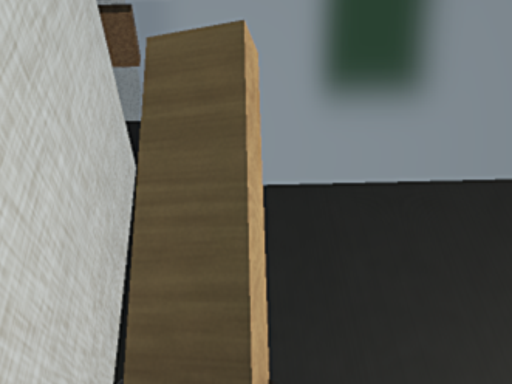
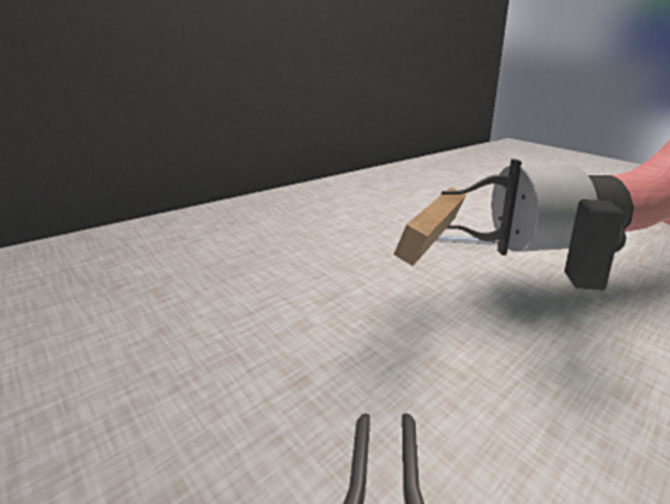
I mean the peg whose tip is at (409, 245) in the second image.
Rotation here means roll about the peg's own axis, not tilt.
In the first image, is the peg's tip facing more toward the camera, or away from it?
away

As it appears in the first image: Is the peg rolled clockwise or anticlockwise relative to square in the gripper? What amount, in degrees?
18° anticlockwise

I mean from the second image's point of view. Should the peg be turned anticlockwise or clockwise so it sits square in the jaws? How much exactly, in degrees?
18° anticlockwise

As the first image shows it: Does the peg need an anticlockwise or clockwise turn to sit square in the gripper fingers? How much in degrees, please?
18° clockwise
